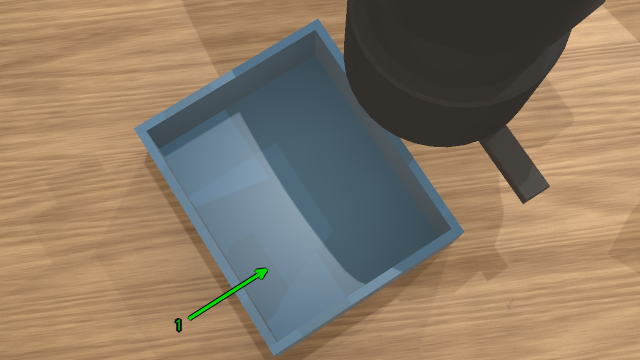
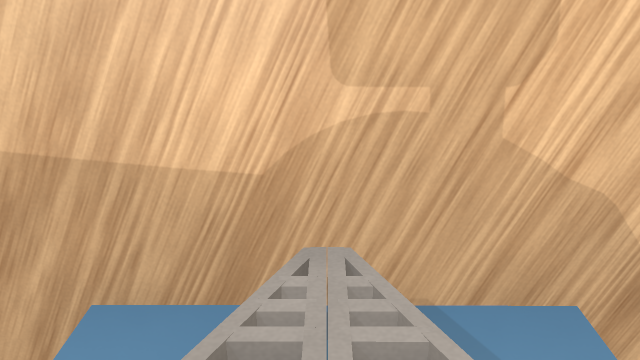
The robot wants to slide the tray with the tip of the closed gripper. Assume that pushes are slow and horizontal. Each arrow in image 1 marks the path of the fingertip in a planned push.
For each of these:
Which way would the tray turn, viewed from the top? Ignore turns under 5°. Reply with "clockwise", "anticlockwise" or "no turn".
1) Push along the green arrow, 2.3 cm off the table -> anticlockwise
